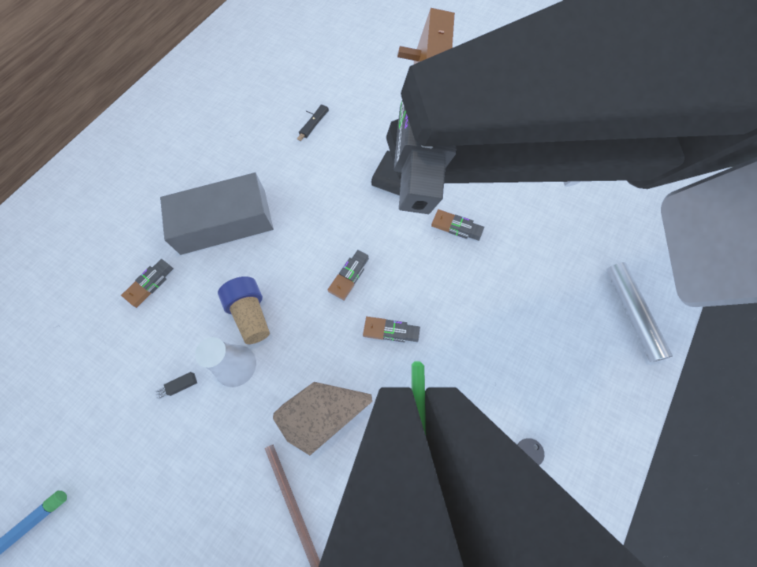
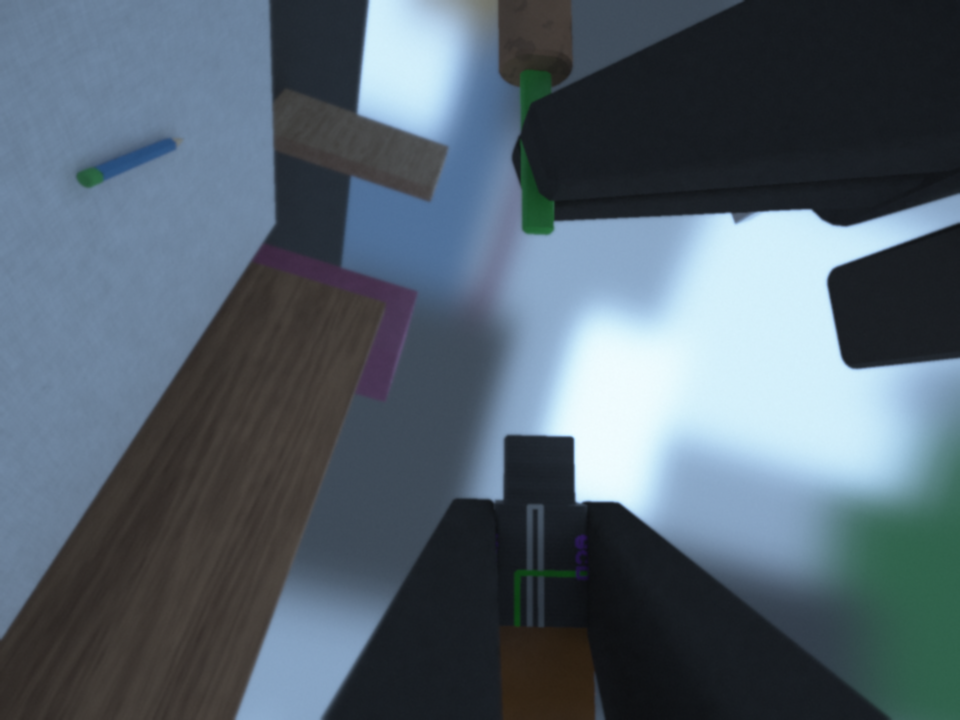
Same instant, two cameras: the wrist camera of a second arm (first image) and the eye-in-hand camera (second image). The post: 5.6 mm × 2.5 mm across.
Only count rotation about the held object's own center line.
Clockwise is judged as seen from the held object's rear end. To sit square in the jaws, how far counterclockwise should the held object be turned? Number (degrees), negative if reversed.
0

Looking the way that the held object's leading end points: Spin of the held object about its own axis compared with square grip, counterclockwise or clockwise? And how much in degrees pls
0°

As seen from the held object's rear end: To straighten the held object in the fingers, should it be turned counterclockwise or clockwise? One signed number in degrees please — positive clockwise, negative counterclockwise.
0
